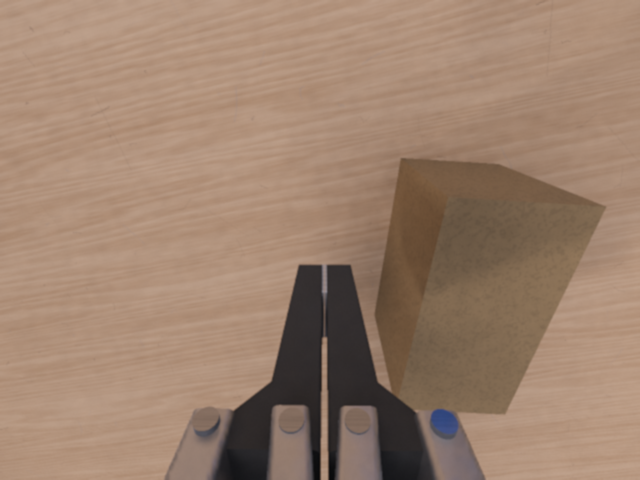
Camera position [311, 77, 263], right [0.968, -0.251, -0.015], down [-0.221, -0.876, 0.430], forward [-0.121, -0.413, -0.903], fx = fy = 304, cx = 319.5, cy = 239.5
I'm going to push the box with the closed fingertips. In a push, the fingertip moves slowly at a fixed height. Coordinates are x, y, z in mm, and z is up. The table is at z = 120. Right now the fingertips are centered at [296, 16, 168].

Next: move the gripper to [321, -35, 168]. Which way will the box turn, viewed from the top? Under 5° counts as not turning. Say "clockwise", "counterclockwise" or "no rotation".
counterclockwise

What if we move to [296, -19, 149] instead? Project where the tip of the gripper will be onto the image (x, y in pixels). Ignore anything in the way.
[342, 321]

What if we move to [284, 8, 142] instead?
[304, 271]

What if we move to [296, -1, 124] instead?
[332, 264]

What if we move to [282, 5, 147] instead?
[301, 282]

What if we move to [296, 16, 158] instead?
[324, 270]

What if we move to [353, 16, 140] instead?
[453, 221]
